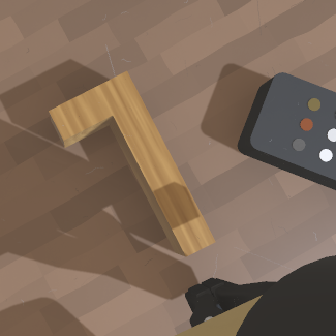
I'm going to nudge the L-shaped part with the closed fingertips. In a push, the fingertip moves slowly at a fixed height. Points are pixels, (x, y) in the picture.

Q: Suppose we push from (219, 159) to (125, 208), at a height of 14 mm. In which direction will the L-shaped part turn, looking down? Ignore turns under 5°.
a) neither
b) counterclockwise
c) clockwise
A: c
